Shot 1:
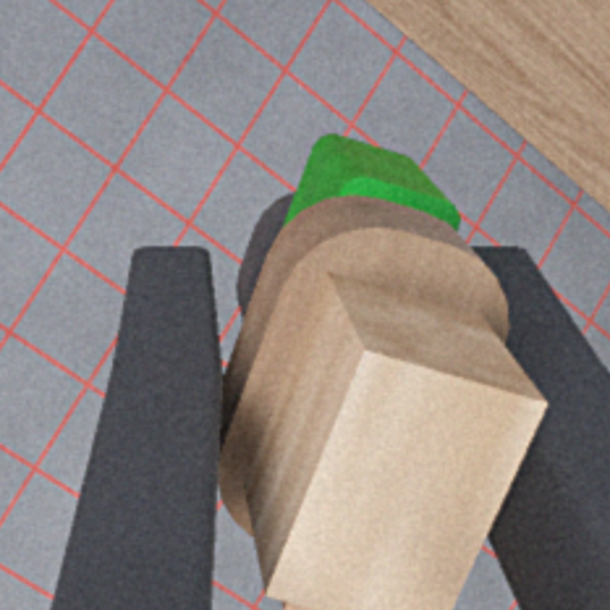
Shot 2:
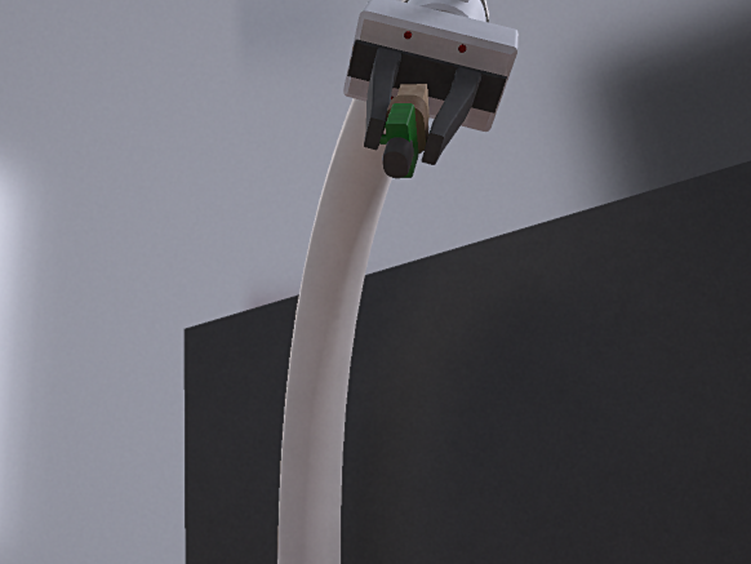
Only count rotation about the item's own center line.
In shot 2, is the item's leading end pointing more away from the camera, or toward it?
Toward
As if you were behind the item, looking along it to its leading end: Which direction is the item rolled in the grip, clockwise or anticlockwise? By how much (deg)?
Clockwise, 17°
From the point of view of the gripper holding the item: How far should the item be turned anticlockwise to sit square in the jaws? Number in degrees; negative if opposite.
17
